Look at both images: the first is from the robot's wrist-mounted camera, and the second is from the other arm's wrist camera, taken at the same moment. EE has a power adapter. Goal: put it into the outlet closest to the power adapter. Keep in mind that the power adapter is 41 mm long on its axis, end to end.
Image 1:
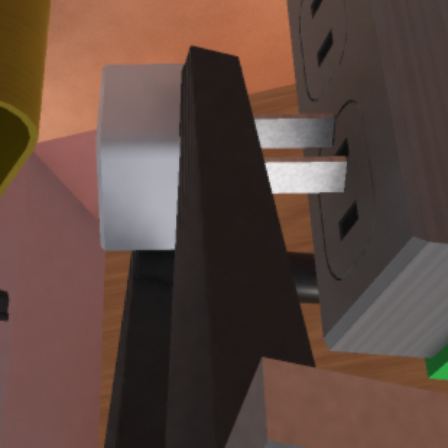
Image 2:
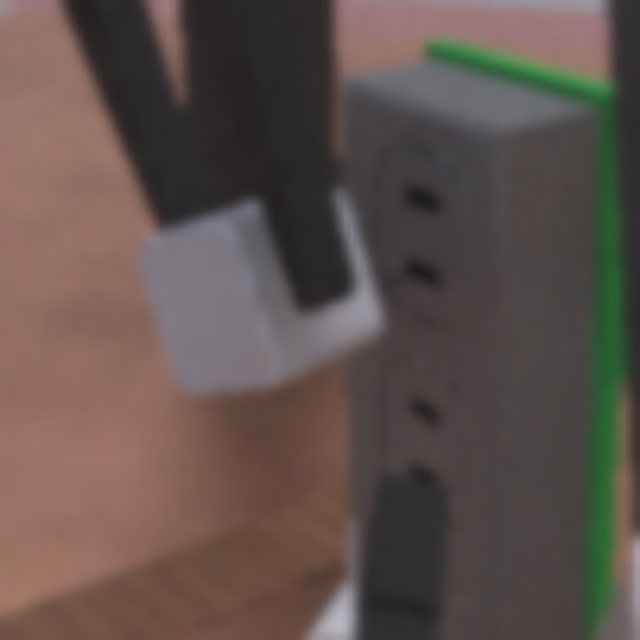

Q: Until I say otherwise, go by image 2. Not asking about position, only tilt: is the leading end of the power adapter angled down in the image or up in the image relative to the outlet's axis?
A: up
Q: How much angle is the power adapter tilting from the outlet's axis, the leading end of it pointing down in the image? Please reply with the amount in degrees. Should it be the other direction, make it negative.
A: -5
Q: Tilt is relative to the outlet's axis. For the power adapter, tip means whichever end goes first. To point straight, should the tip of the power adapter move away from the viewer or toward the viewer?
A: toward
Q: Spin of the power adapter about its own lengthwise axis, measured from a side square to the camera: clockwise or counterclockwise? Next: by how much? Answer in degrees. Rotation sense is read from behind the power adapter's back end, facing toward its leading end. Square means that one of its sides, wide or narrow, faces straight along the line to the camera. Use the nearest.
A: Unclear from this view: somewhere between 16° clockwise and 14° counterclockwise. A closer look or another angle would help.
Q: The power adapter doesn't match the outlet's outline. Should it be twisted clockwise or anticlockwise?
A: clockwise
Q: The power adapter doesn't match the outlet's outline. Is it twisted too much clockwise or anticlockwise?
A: anticlockwise
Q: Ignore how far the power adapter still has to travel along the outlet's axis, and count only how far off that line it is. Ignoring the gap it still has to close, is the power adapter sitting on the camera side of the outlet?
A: No
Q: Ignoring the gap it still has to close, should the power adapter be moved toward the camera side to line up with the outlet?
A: Yes
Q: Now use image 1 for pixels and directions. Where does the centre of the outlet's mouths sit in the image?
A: [343, 188]
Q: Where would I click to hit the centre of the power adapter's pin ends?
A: [340, 151]
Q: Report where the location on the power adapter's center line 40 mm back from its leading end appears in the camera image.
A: [107, 155]
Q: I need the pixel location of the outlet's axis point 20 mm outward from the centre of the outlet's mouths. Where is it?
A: [235, 176]
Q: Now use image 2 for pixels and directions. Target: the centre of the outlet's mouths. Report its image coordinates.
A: [422, 236]
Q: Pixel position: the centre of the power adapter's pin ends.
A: [379, 243]
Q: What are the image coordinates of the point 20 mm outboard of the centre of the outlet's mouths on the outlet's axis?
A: [322, 262]
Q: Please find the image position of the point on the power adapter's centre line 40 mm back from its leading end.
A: [207, 311]
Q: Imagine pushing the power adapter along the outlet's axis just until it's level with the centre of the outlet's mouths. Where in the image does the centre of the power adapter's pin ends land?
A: [394, 240]
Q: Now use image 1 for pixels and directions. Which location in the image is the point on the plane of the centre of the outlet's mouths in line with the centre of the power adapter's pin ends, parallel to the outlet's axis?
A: [357, 153]
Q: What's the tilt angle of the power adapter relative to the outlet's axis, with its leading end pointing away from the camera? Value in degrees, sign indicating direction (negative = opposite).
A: -11
